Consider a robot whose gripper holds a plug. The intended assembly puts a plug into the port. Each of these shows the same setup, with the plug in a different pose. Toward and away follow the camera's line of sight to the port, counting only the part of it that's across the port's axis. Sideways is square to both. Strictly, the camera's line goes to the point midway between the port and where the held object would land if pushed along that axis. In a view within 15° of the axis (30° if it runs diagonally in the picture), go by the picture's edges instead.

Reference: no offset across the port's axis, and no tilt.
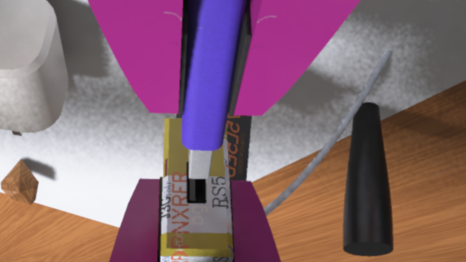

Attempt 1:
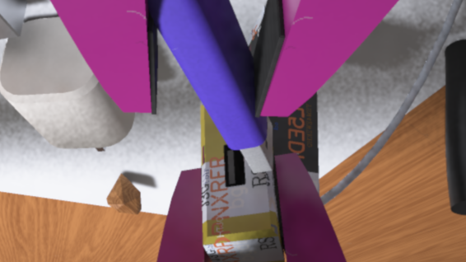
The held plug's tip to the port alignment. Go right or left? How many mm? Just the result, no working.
Left, 7 mm

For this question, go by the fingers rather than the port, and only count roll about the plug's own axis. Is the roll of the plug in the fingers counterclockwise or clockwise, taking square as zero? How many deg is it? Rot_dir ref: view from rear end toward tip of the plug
Clockwise, 4°

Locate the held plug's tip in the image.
[263, 149]

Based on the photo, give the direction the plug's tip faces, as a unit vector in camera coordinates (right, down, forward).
[0.38, 0.41, 0.83]

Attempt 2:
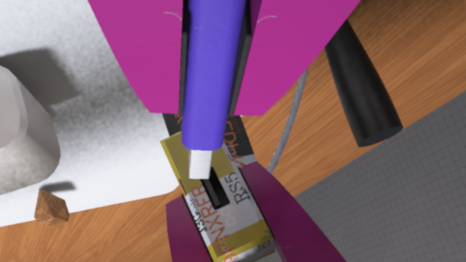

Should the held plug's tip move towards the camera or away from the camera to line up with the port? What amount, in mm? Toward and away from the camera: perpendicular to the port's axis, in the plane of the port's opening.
Away, 2 mm

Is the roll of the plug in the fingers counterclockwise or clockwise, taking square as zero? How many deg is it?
0°

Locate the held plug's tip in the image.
[198, 157]

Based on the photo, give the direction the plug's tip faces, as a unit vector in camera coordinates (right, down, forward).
[-0.04, 0.49, 0.87]

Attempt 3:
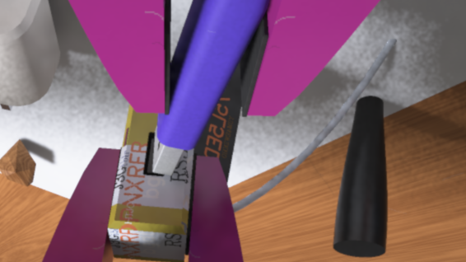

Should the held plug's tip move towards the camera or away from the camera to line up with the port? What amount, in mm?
0 mm

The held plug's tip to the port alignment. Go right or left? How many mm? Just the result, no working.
Left, 2 mm

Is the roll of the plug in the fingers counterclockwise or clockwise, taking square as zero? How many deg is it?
Clockwise, 2°

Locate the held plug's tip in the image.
[163, 152]

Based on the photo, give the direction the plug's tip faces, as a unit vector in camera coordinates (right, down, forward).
[-0.29, 0.45, 0.85]

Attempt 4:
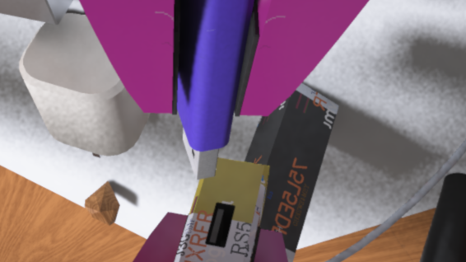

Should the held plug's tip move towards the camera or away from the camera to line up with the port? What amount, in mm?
Towards, 10 mm

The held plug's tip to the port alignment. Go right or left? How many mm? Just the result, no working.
Right, 5 mm

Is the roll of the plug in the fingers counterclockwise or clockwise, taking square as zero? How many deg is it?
Counterclockwise, 15°

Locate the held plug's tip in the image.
[198, 157]

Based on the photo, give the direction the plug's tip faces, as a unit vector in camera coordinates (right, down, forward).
[-0.04, 0.49, 0.87]

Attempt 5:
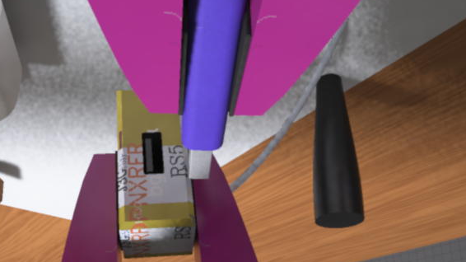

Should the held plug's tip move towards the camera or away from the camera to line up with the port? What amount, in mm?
Away, 3 mm

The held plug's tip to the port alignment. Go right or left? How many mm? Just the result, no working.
Left, 11 mm

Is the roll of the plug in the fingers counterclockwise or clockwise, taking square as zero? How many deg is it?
0°

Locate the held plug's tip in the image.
[198, 157]

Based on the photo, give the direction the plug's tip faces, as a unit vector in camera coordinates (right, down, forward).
[-0.04, 0.49, 0.87]

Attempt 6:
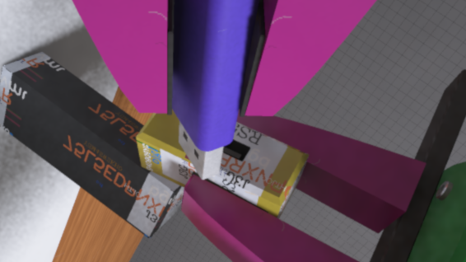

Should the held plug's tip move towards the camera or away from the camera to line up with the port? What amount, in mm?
Away, 9 mm

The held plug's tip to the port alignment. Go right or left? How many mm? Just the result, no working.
Right, 6 mm

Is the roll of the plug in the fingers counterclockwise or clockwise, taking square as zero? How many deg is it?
Counterclockwise, 27°

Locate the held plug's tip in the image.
[198, 157]

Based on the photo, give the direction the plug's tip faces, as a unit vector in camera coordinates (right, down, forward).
[-0.04, 0.49, 0.87]

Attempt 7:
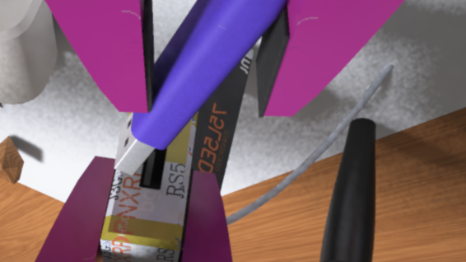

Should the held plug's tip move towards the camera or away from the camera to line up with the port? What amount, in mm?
Towards, 1 mm

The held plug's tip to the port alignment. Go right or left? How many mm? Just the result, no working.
Right, 6 mm

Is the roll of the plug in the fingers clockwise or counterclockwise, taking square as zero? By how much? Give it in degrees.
Clockwise, 3°

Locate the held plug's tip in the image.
[126, 151]

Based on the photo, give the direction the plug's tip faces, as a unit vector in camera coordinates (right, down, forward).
[-0.51, 0.46, 0.72]
